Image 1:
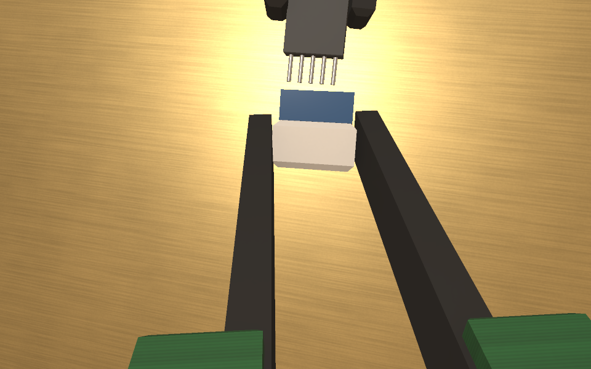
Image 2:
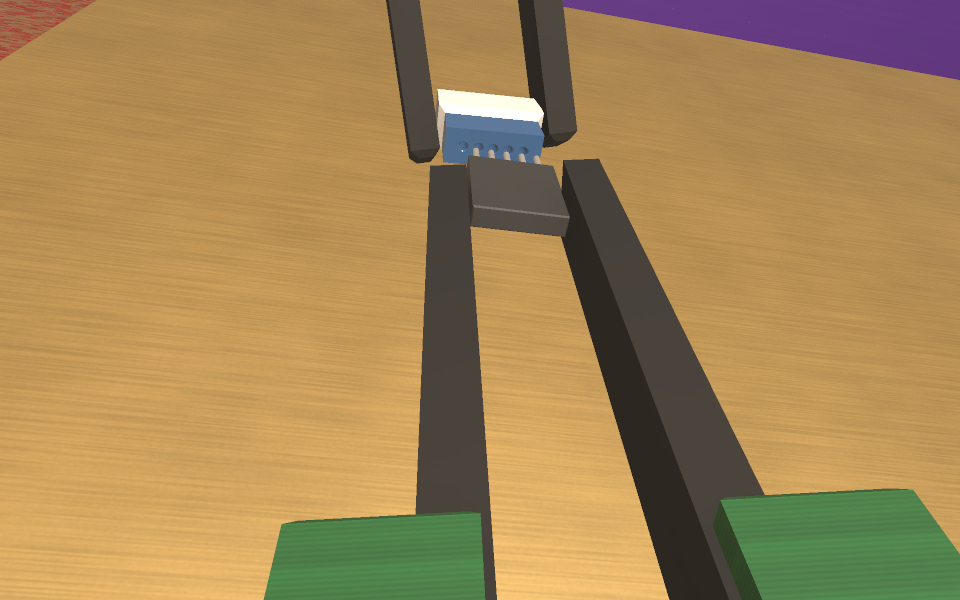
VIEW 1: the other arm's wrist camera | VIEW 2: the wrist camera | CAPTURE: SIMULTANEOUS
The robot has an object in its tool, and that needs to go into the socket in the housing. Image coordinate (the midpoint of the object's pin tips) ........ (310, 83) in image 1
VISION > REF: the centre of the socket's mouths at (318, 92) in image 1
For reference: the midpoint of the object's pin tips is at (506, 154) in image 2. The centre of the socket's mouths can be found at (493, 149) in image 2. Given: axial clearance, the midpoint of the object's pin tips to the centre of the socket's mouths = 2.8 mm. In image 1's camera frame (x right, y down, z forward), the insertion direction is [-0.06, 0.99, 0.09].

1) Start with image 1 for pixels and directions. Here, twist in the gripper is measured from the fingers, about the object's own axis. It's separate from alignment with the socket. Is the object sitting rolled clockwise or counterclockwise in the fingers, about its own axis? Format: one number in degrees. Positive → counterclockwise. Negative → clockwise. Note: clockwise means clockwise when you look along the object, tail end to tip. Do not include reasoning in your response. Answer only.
-10

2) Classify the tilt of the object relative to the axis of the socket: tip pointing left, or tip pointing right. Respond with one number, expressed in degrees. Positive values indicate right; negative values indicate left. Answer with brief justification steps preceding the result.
Tip at (310, 83)
20 mm back along its center line: (317, 17)
If it were straight, that would be at (314, 17)
The difference has a component of 2.5 px right
At about 3.23 px/mm, that's 2.5 / 3.23 = 0.8 mm
Its tail end leans asin(0.8 / 20) = 2° that way, so its tip points left
=> -2

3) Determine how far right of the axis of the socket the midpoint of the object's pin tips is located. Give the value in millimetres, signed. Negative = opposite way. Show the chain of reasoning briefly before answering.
Tip at (310, 83), socket at (318, 92)
Gap along the axis ≈ 2.8 mm
Pushed straight in, it lands at (309, 92)
Its miss has a component of 8.4 px left
Scale that way ≈ 3.19 px/mm
Offset = 8.4 / 3.19 = 2.6 mm
=> -2.6

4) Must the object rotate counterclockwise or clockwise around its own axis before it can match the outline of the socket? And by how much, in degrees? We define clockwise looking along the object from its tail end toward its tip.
counterclockwise, 2°
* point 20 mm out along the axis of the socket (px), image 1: (322, 27)
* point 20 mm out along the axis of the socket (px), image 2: (503, 186)
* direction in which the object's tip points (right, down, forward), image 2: [-0.05, -0.58, 0.82]
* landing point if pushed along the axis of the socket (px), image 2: (504, 149)
